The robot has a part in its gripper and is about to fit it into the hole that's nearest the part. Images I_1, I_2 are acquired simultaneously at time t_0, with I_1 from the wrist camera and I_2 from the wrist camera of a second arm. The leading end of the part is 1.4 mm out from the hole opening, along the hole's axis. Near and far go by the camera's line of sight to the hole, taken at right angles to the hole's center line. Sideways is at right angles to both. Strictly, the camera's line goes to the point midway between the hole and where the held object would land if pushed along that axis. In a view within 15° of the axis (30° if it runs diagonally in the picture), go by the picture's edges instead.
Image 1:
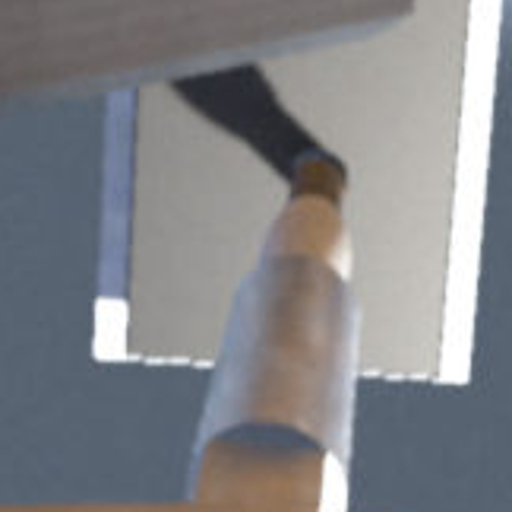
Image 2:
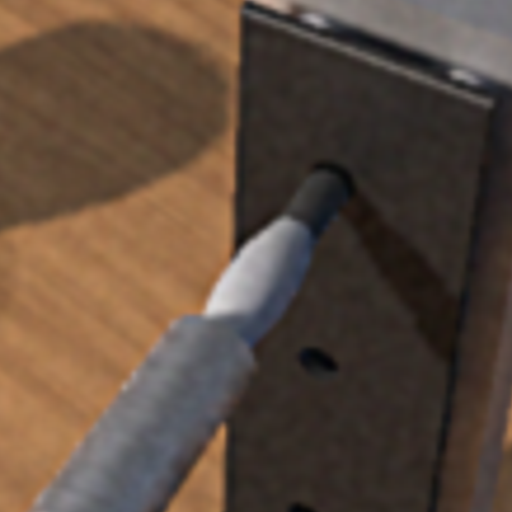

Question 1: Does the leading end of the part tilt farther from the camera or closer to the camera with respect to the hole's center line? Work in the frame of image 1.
closer
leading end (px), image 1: [318, 184]
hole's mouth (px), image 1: [317, 178]
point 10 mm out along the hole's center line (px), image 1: [318, 216]
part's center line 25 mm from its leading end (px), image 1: [298, 301]
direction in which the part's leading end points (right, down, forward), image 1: [0.11, -0.28, 0.95]
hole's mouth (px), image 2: [334, 181]
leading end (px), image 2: [327, 188]
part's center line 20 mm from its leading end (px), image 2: [244, 305]
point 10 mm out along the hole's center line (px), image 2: [288, 238]
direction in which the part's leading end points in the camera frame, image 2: [0.36, -0.60, 0.71]
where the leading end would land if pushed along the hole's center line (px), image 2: [334, 180]
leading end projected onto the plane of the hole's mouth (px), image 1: [317, 179]
